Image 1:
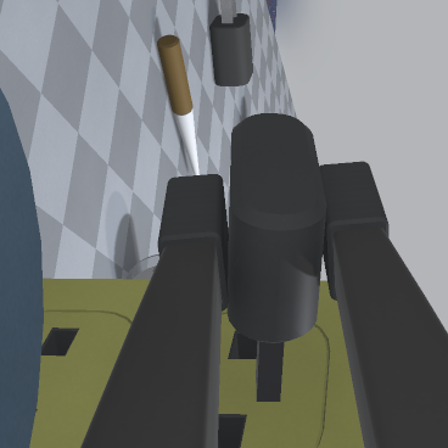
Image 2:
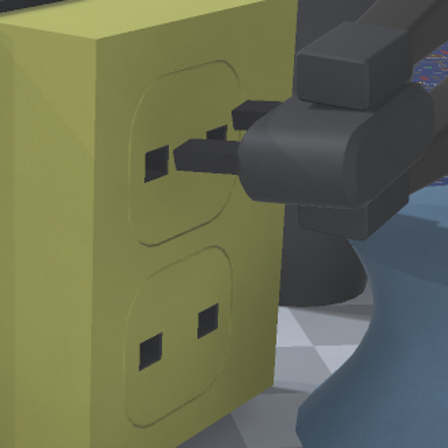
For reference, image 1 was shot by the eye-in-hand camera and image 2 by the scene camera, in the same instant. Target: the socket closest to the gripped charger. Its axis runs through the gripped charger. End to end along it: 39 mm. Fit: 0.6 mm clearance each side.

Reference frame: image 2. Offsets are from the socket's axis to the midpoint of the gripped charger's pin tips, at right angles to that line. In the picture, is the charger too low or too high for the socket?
It's too high in the picture.

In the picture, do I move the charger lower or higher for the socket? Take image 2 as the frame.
Move it lower in the picture.

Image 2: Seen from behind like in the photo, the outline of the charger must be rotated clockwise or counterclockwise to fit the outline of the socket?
clockwise

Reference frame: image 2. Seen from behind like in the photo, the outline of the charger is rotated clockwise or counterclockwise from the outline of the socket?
counterclockwise

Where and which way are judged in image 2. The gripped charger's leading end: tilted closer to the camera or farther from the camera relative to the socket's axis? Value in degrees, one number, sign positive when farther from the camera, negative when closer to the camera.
2

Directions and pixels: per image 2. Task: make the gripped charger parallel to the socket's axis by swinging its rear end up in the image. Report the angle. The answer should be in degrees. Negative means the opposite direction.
-6

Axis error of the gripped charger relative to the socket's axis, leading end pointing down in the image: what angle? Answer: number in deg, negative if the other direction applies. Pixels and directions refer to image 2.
6

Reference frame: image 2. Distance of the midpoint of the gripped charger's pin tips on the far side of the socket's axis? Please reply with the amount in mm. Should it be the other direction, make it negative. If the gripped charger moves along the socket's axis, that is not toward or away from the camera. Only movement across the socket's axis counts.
-4

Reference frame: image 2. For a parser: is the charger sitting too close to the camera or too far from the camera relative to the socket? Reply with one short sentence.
It is too close to the camera.

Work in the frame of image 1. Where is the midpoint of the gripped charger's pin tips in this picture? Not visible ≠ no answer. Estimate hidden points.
[265, 345]

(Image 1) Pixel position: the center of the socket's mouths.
[237, 385]

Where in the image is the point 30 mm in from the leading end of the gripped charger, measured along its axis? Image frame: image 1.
[273, 205]

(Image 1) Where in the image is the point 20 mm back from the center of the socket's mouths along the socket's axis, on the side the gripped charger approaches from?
[227, 296]

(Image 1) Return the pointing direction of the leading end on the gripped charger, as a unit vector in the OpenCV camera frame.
[-0.06, 0.92, 0.39]

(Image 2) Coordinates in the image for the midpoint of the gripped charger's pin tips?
[210, 133]

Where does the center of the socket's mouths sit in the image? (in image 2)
[187, 152]

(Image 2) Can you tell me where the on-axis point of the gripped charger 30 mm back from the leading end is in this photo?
[351, 142]

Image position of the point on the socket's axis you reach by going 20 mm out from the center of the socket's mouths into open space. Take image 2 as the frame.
[276, 170]

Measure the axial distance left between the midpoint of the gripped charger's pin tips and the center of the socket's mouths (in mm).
7 mm

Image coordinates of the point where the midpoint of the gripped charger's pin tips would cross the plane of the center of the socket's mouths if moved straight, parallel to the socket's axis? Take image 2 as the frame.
[180, 128]

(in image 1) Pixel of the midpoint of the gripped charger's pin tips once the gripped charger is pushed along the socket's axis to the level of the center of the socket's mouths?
[268, 374]
